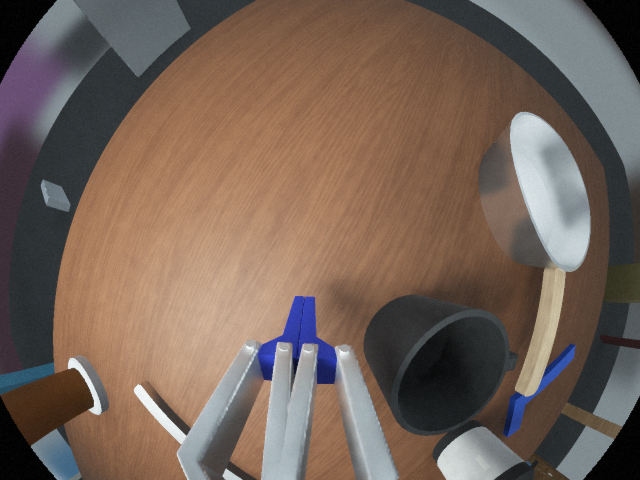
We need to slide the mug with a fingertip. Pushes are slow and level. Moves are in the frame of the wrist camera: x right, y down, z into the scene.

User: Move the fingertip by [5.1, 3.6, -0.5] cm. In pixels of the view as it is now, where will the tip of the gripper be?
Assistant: [383, 360]

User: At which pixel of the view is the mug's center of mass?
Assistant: [432, 353]

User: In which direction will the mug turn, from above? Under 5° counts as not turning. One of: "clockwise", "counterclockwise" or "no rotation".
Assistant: counterclockwise

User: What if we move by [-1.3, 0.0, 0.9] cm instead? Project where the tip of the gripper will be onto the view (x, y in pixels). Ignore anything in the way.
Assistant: [286, 305]
